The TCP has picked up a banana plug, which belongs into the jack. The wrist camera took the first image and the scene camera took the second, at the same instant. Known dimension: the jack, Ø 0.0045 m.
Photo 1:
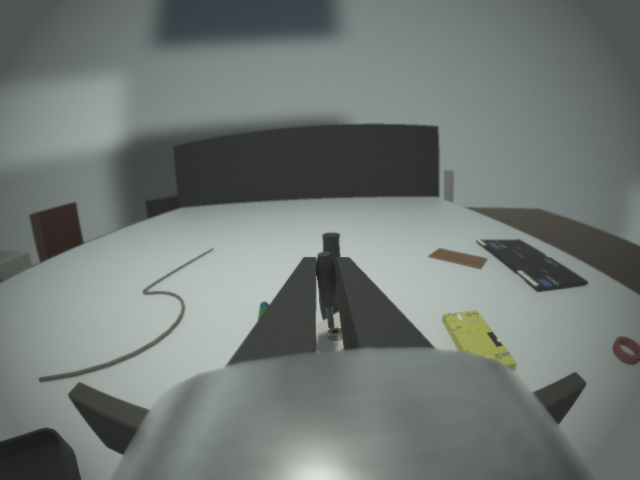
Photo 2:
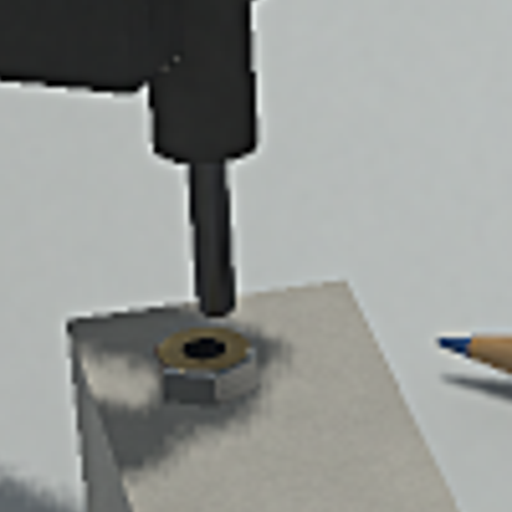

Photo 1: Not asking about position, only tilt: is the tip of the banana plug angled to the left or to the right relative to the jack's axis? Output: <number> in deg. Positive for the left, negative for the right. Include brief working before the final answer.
Tip at x=331, y=327
30 mm back along its center line: x=327, y=284
If it were straight, that would be at x=329, y=283
The difference has a component of 2.8 px to the left
At about 1.78 px/mm, that's 2.8 / 1.78 = 1.6 mm
Its top leans asin(1.6 / 30) = 3° that way, so its tip points to the right
=> -3

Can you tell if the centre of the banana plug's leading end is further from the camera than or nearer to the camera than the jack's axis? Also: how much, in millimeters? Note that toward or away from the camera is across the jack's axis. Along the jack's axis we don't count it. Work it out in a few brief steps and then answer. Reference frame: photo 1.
Photo 1: tip at x=331, y=327, jack at x=335, y=331
Photo 2: tip at x=217, y=311, jack at x=204, y=349
Let g be the gap along the axis, d the offset away from photo 1's camera, and s the offset to the right in photo 1
s ≈ -2.2 mm
In photo 1 it looks 2.8 mm out along the axis: 0.8 g + 0.6 d + 0.01 s = 2.8
In photo 2 it looks 3.6 mm out along the axis: 0.87 g - 0.29 d - 0.39 s = 3.6
Solving: g = 3.3 mm, d = 0.3 mm
=> 0.3 mm further

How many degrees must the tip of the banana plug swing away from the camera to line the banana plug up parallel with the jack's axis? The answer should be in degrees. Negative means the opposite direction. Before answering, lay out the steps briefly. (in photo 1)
If it were straight, the banana plug would be seen about 54° from end-on
It's seen about 53° from end-on
Its top leans 54 - 53 = 1° nearer to the camera, so its tip points further from the camera
=> -1
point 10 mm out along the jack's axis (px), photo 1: x=334, y=318
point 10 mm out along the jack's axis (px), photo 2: x=196, y=260
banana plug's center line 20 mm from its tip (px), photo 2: x=204, y=125
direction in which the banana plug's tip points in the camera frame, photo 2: [0.01, 0.87, 0.50]
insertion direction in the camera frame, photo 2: [0.01, 0.83, 0.55]
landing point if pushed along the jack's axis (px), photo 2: x=219, y=340
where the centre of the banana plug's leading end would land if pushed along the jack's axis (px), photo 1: x=331, y=331

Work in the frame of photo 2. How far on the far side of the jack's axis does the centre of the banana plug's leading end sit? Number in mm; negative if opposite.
+1.6

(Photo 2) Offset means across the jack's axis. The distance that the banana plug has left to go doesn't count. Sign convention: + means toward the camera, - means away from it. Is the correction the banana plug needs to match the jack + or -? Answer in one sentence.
The correction is +.
